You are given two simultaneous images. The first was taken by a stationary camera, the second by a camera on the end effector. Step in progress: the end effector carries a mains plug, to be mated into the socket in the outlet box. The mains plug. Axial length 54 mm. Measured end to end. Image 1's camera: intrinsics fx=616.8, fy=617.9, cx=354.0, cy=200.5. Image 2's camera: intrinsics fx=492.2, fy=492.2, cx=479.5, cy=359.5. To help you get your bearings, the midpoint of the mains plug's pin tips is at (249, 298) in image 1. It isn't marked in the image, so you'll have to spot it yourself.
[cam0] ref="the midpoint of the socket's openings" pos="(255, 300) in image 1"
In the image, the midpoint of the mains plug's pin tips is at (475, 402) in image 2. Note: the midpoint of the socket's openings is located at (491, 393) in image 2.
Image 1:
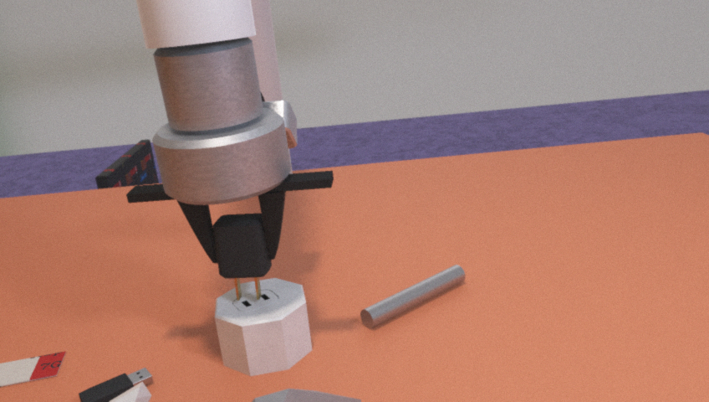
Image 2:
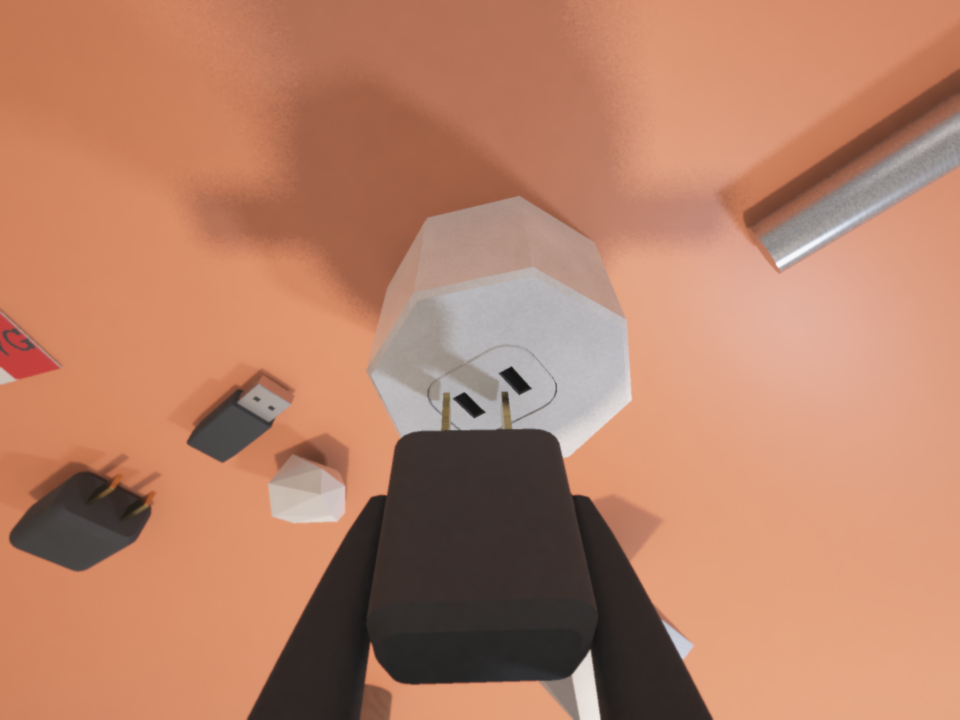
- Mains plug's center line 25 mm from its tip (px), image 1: (244, 261)
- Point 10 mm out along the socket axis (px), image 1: (253, 286)
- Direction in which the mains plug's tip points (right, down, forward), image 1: [0.07, 0.96, 0.26]
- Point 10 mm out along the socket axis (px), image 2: (493, 426)
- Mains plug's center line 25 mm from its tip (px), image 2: (478, 490)
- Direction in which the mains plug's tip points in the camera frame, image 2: [-0.03, -0.57, 0.82]
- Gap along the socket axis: 1.9 mm
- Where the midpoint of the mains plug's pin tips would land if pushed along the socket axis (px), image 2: (475, 396)
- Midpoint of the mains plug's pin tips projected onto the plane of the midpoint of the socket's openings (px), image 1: (249, 301)
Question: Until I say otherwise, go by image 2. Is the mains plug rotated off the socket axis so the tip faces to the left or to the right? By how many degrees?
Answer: 1 degree left
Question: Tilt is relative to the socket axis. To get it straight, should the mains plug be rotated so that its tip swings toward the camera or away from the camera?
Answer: Toward the camera
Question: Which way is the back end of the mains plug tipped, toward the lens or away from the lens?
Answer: Toward the lens
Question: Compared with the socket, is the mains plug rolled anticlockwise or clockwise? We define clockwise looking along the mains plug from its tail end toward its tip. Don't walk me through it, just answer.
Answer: Clockwise
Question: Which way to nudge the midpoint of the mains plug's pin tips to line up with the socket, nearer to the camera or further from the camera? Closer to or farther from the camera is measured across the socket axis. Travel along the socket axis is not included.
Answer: Nearer
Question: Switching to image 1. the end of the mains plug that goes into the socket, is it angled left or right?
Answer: left
